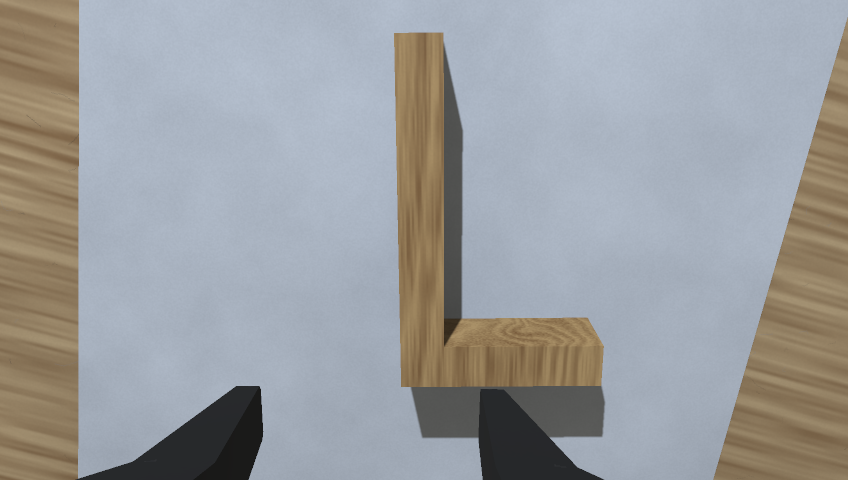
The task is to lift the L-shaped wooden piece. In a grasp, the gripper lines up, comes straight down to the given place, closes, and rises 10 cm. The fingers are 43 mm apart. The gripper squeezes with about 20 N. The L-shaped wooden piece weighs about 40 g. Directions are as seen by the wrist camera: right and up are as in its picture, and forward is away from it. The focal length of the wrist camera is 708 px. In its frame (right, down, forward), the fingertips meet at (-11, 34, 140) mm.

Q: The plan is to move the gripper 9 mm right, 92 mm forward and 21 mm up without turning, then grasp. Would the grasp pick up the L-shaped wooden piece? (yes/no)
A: no

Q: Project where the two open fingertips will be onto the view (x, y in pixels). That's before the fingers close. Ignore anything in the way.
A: (354, 279) and (485, 281)

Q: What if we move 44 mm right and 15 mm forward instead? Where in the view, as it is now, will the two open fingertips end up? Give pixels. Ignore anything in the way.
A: (479, 394) and (676, 397)

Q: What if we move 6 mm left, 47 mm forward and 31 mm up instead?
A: (281, 252) and (444, 254)

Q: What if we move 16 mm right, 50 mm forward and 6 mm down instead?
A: (363, 387) and (523, 390)
